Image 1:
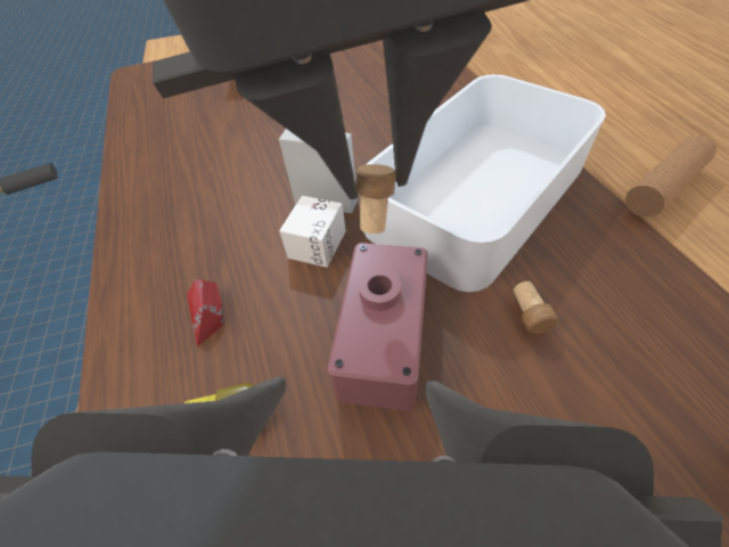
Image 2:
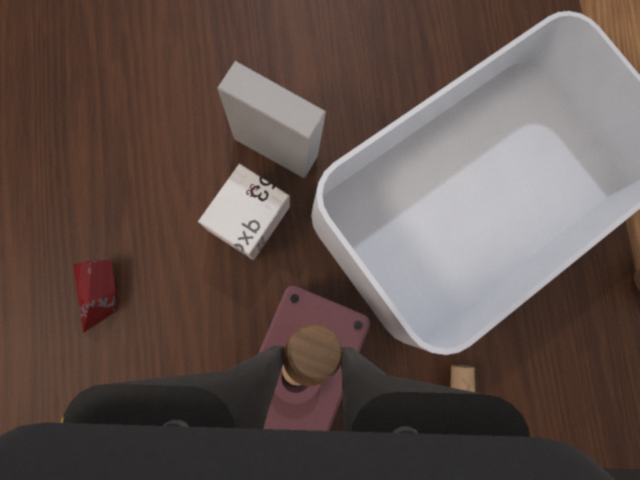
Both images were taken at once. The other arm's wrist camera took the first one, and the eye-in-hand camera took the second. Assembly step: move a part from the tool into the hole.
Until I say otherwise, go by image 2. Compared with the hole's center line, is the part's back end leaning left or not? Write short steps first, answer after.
Tip at (297,368)
20 mm back along its center line: (310,357)
If it were straight, that would be at (299,378)
The difference has a component of 11.1 px right
At about 3.15 px/mm, that's 11.1 / 3.15 = 3.5 mm
Its back end leans asin(3.5 / 20) = 10° that way, so its tip points left
=> No
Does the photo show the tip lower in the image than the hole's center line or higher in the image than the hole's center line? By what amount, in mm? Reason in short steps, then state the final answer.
Tip at (297,368), hole at (296,377)
Gap along the axis ≈ 33.2 mm
Pushed straight in, it lands at (296,357)
Its miss has a component of 20.1 px up in the image
Scale that way ≈ 2.37 px/mm
Offset = 20.1 / 2.37 = 8.5 mm
=> 8.5 mm higher
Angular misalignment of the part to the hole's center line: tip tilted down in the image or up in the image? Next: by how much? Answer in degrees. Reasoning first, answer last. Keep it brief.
Tip at (297,368)
20 mm back along its center line: (310,357)
If it were straight, that would be at (299,378)
The difference has a component of 20.5 px up in the image
At about 3.26 px/mm, that's 20.5 / 3.26 = 6.3 mm
Its back end leans asin(6.3 / 20) = 18° that way, so its tip points down in the image
=> 18° down
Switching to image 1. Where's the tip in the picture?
(372,228)
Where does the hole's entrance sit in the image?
(379,284)
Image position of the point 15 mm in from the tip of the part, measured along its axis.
(374,198)
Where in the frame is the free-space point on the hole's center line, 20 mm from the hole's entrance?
(378,259)
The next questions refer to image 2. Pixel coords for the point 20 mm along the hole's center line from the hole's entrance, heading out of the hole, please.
(297,386)
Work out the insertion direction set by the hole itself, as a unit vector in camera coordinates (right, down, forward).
[-0.08, 0.15, 0.99]
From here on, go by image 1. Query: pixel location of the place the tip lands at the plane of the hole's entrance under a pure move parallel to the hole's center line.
(375,272)
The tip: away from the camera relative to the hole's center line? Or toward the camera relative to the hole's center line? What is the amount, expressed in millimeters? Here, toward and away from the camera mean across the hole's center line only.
8.3 mm away
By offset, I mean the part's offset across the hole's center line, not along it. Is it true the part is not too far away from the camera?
No
